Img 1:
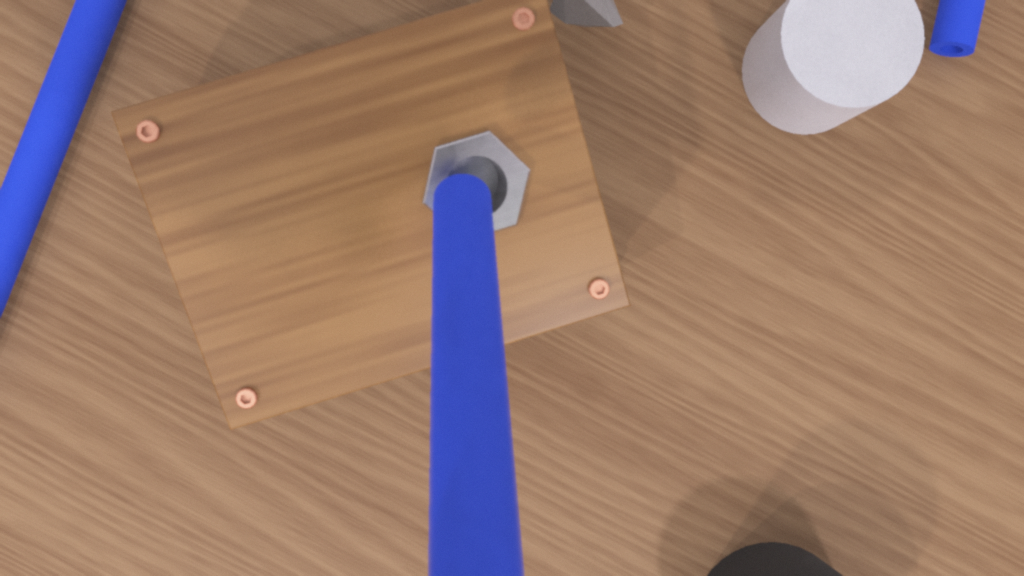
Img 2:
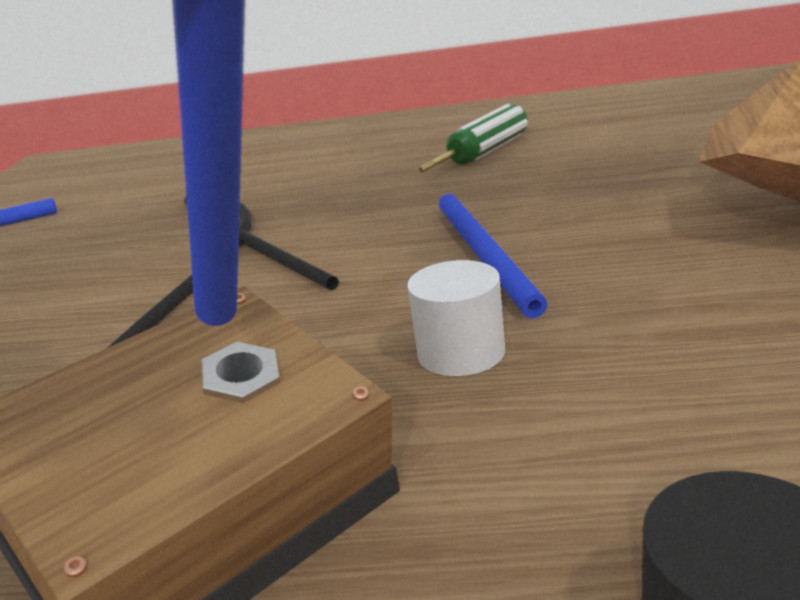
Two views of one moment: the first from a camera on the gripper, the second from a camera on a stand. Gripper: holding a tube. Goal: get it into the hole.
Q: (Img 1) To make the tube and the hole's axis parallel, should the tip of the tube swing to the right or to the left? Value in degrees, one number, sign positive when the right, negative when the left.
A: -1
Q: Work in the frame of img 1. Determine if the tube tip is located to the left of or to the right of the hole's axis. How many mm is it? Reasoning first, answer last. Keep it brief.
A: Tip at [462, 199], hole at [476, 187]
Gap along the axis ≈ 20.6 mm
Pushed straight in, it lands at [458, 191]
Its miss has a component of 18.9 px to the left
Scale that way ≈ 5.18 px/mm
Offset = 18.9 / 5.18 = 3.6 mm
Answer: Left, 3.6 mm
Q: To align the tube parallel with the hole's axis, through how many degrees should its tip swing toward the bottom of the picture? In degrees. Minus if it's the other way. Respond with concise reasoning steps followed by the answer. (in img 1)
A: Tip at [462, 199]
50 mm back along its center line: [470, 406]
If it were straight, that would be at [479, 230]
The difference has a component of 185.6 px toward the bottom of the picture
At about 8.18 px/mm, that's 185.6 / 8.18 = 22.7 mm
Its tail end leans asin(22.7 / 50) = 27° that way, so its tip points toward the top of the picture
Answer: 27
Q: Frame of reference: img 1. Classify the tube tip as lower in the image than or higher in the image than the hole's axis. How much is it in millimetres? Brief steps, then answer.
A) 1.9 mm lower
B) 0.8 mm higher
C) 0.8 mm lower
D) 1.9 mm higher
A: Tip at [462, 199], hole at [476, 187]
Gap along the axis ≈ 20.6 mm
Pushed straight in, it lands at [458, 191]
Its miss has a component of 4.4 px toward the bottom of the picture
Scale that way ≈ 5.21 px/mm
Offset = 4.4 / 5.21 = 0.8 mm
Answer: C
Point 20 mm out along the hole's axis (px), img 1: [483, 193]
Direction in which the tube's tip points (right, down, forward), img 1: [-0.05, -0.60, 0.80]
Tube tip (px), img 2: [215, 307]
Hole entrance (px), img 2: [239, 367]
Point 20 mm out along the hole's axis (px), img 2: [230, 303]
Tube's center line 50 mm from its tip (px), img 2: [213, 178]
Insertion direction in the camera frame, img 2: [-0.01, 0.81, 0.59]
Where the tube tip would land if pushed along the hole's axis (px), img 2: [226, 373]
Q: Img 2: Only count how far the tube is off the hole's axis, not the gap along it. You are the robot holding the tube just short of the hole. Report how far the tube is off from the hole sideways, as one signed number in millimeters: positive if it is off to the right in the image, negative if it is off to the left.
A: -3.4 mm
